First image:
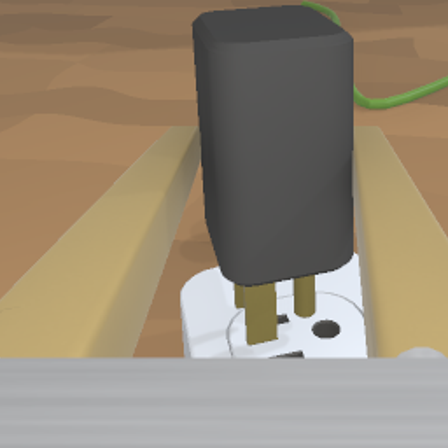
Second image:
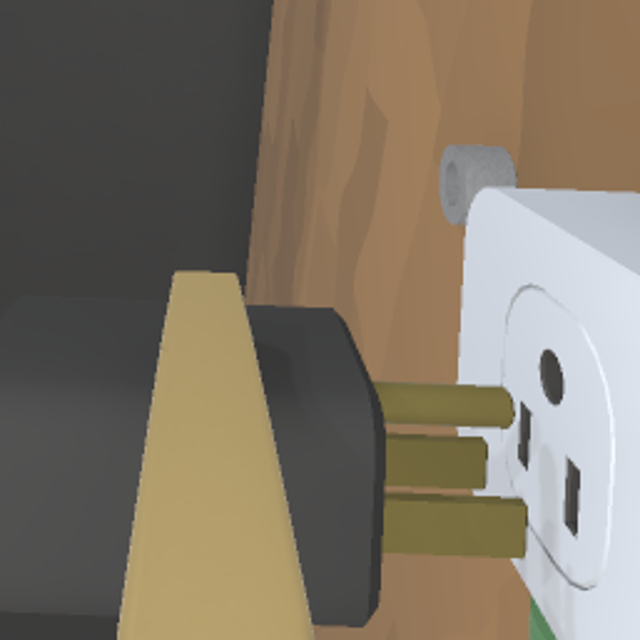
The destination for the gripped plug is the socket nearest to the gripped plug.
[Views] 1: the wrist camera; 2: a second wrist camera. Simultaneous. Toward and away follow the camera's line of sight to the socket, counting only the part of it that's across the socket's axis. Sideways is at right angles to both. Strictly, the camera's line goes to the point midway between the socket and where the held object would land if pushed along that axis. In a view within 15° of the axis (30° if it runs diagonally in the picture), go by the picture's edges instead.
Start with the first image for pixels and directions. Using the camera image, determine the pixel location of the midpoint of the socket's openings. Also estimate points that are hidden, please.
[300, 334]
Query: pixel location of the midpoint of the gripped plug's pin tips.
[278, 318]
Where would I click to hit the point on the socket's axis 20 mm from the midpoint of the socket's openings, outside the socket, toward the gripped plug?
[299, 254]
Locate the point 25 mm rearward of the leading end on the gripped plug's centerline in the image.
[275, 214]
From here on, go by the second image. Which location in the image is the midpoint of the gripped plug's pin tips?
[506, 453]
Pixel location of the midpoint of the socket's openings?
[548, 423]
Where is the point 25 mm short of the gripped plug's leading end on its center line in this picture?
[306, 445]
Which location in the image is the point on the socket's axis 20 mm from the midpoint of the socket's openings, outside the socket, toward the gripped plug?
[387, 417]
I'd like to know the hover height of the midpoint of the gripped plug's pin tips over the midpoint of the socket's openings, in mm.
4.6
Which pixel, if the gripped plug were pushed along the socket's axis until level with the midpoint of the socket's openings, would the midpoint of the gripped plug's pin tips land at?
[542, 454]
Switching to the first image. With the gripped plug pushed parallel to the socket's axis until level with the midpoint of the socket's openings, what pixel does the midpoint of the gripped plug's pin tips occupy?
[279, 335]
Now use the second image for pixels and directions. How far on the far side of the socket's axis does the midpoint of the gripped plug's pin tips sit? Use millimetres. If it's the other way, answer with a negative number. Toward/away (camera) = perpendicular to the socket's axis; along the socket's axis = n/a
3.1
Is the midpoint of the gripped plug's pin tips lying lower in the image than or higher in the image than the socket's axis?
Lower
